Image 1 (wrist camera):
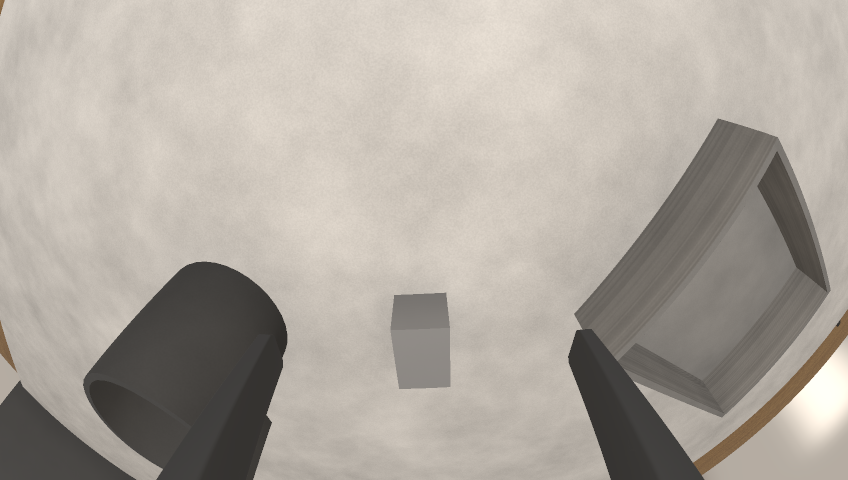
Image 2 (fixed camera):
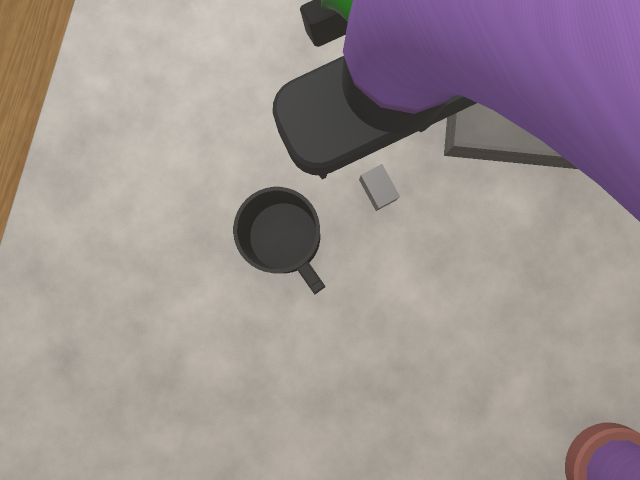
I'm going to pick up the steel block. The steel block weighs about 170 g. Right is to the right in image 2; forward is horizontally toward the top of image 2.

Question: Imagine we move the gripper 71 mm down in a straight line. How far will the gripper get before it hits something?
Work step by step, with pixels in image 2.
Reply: Path of the gripper's tip: [369, 148] to [363, 165]
Height above the table: 53 mm to -18 mm
After 55 mm, a finger hits the table at [403, 136].
Answer: About 55 mm
